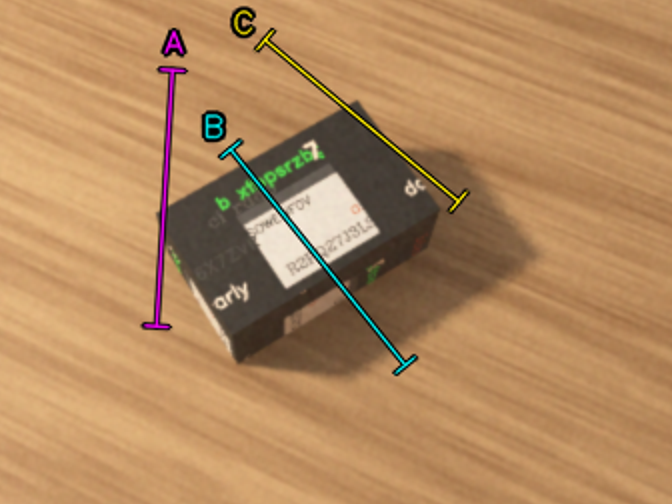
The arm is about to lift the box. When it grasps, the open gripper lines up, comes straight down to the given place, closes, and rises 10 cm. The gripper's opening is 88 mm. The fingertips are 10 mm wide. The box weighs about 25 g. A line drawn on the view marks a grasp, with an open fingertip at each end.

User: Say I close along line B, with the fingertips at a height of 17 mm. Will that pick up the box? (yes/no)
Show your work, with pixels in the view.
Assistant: Open fingertips: (230, 149) and (405, 365)
Way in: clear.
The fingers overlap it by 15 mm from their tips.
Width at the pads: 43 mm
Once gripped, the pads press on it head-on.
Weight: about 25 g
Center of mass: (297, 231), 1 mm horizontally from the middle of where it's gripped
The pads can hold that.
Answer: yes
